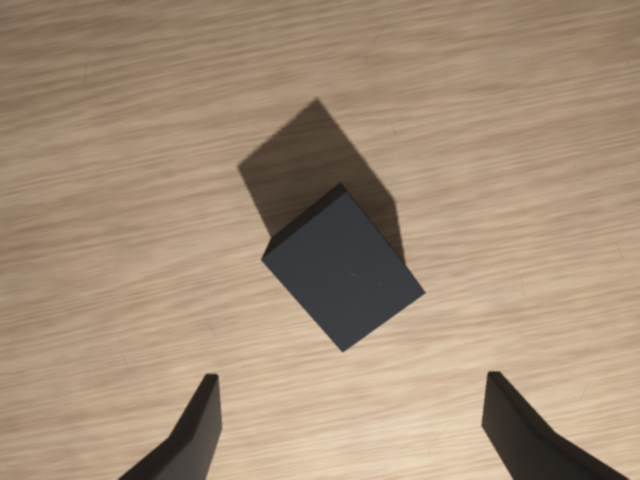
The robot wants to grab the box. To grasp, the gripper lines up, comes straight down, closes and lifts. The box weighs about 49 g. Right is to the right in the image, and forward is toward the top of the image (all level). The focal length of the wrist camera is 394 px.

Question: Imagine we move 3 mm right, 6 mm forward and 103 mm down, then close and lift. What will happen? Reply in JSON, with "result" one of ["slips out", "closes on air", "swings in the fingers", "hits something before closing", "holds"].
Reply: {"result": "hits something before closing"}

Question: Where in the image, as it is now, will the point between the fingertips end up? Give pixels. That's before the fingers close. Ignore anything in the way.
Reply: [342, 272]

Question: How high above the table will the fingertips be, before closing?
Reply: 40 mm
